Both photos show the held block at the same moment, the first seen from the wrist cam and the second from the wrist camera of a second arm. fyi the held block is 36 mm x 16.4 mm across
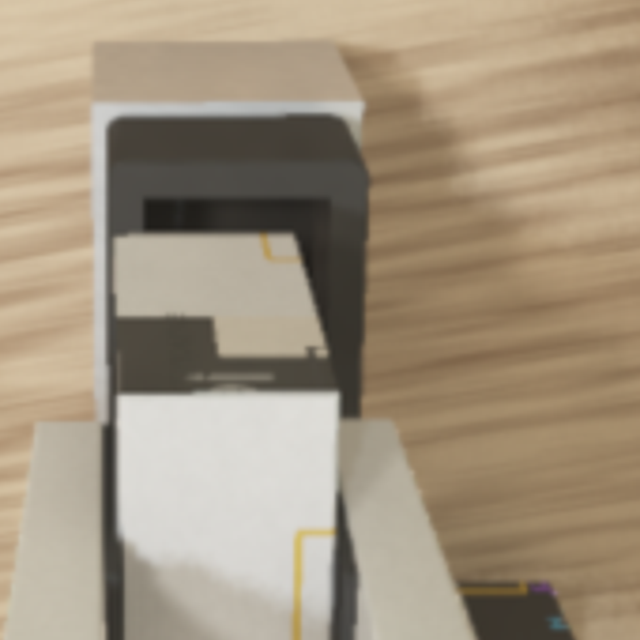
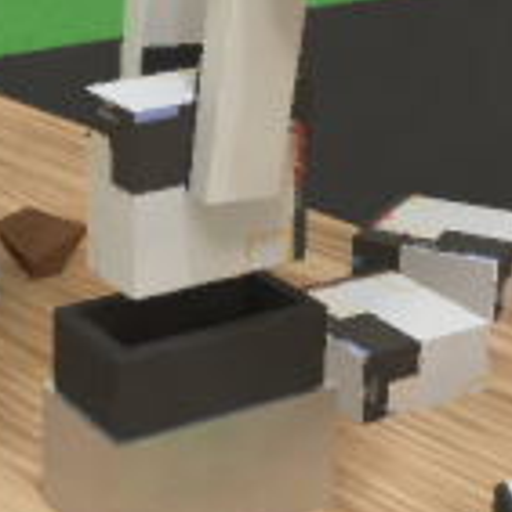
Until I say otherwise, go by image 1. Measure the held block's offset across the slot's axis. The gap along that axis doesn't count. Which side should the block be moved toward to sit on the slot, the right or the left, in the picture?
right

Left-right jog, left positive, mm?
-3.7 mm

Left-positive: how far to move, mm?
-3.7 mm

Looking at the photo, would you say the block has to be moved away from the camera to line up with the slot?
Yes

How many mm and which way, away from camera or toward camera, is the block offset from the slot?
1.5 mm toward the camera.

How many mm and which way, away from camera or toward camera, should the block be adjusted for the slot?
1.5 mm away from the camera.
